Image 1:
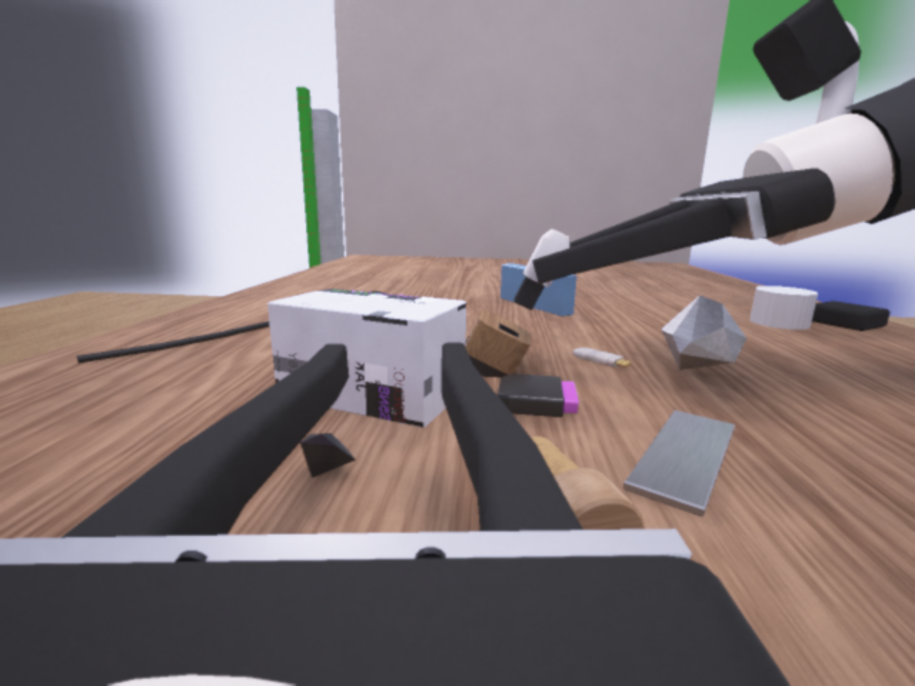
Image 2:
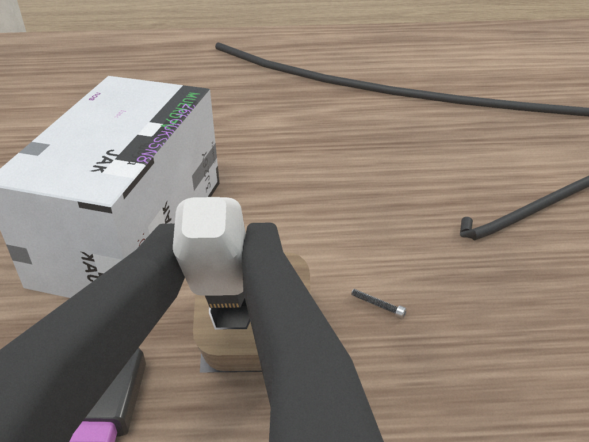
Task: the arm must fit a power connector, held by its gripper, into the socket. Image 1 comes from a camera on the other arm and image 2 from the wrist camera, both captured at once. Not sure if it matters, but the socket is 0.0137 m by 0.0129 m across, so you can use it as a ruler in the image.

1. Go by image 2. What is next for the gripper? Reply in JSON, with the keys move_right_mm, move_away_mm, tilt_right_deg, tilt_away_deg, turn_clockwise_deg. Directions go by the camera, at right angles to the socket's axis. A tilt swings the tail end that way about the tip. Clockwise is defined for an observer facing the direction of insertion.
{"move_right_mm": 0.0, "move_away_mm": -0.1, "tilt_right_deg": 0, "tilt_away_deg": 0, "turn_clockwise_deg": 0}
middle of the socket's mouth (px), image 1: (508, 330)
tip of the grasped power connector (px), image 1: (522, 304)
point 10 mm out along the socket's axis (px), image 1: (516, 316)
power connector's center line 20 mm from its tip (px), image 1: (538, 275)
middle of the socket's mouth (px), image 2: (231, 308)
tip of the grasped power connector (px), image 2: (225, 288)
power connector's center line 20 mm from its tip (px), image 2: (218, 262)
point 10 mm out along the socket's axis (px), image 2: (228, 298)
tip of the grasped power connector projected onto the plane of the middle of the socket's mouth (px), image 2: (231, 308)
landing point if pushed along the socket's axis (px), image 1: (508, 330)
